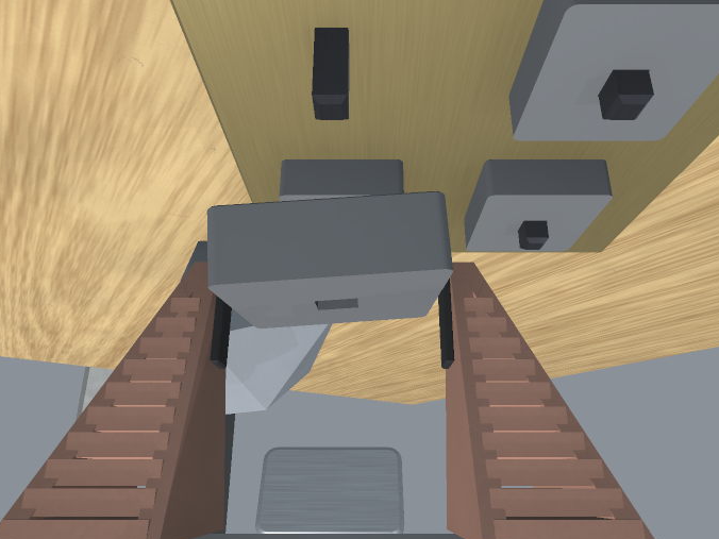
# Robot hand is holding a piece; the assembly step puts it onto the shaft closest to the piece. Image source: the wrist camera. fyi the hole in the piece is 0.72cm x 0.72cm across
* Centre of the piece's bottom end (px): x=333, y=239
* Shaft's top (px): x=330, y=112
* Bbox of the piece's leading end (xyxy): [203, 189, 446, 273]
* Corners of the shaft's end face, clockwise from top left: x=318, y=104, x=341, y=104, x=342, y=120, x=320, y=120
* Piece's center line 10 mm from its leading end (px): x=336, y=294
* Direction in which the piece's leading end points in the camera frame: [-0.07, -0.98, 0.19]
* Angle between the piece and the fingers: 8°
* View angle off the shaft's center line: 49°
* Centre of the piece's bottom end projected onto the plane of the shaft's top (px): x=336, y=112
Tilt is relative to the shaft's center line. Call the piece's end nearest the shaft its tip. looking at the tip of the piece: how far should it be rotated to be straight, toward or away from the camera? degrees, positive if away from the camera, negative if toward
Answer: +7°
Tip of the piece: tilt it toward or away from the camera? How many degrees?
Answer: Away, 7°
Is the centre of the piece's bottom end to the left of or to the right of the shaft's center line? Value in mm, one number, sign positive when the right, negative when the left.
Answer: +1.1
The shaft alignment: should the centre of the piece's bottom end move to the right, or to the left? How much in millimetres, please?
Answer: Left, 1.1 mm
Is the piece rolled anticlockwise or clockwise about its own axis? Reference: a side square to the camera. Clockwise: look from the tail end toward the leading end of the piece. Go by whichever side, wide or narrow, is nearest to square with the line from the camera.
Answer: Anticlockwise
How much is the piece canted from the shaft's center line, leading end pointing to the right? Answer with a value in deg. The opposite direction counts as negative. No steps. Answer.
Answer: -5
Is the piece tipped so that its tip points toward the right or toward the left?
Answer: Its tip points toward the left.
